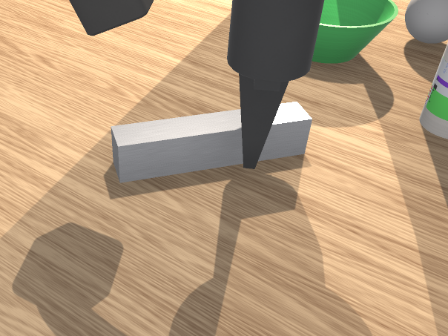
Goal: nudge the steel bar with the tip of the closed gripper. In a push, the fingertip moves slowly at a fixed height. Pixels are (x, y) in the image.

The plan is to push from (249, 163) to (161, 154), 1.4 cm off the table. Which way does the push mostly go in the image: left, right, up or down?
left

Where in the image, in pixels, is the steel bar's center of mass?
(211, 140)

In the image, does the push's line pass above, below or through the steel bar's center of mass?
Below it

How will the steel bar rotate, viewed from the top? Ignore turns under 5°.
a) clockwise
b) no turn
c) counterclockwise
a
